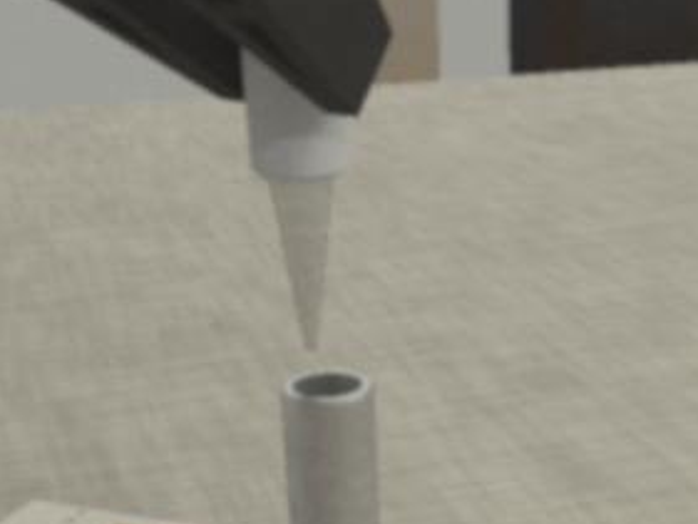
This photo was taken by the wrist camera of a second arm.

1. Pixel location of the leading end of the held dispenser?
(311, 349)
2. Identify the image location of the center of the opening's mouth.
(327, 385)
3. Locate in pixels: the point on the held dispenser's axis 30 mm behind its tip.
(296, 96)
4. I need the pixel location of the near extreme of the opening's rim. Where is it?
(328, 397)
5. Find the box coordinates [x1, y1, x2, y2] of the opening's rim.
[291, 372, 362, 397]
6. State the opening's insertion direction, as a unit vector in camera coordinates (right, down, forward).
[0.00, 0.92, 0.39]
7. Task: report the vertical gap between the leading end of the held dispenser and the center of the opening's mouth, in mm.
3.4 mm
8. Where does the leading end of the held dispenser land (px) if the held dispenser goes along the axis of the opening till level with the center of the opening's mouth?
(312, 376)
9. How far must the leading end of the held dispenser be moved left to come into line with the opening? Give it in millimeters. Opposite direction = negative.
-1.7
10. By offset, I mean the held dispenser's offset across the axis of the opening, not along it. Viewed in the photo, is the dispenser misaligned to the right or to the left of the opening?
Left
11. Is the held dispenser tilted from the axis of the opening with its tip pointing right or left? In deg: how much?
0.0°
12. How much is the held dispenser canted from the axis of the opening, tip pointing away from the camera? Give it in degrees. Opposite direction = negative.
0.0
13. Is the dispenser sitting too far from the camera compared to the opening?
Yes
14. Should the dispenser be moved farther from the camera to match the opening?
No
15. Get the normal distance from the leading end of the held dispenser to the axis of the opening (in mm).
3.6 mm
